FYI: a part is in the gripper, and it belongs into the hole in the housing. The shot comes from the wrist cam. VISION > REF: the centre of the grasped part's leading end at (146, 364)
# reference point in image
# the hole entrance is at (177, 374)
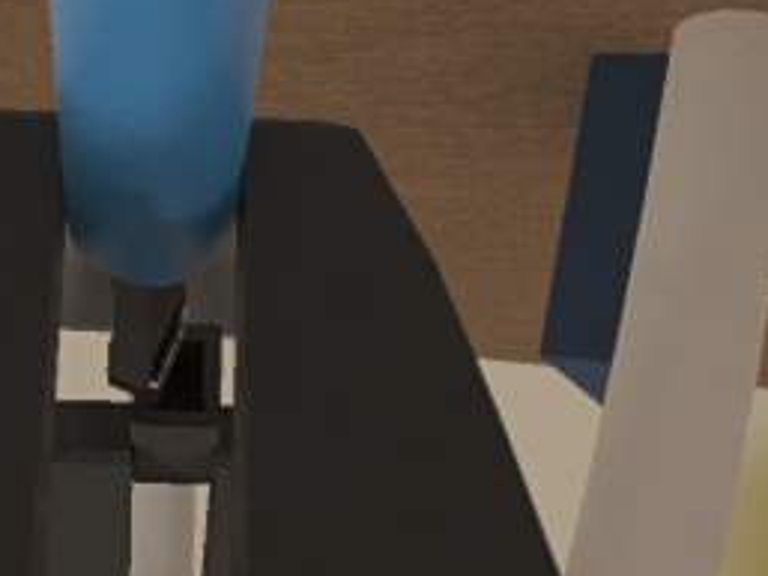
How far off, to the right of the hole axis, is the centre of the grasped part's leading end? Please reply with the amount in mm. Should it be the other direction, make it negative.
-3
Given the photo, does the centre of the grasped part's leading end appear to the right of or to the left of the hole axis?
left
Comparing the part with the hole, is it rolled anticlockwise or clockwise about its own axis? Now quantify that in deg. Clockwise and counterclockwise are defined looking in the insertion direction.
clockwise, 21°
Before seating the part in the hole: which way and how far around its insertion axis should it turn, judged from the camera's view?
counterclockwise 21°
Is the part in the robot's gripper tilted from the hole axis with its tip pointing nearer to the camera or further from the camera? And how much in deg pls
nearer, 4°
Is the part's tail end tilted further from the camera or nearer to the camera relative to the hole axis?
further
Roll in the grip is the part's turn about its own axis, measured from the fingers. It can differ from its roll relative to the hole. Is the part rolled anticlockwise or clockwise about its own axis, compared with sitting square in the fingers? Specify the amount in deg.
clockwise, 21°
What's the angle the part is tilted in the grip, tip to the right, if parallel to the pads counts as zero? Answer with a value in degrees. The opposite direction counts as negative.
0
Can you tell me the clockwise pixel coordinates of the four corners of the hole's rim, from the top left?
(152, 338), (205, 340), (203, 410), (150, 408)
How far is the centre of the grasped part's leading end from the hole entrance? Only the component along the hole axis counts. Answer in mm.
2 mm
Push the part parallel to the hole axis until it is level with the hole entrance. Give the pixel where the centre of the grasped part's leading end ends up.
(146, 372)
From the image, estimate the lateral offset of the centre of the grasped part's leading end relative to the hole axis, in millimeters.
3 mm
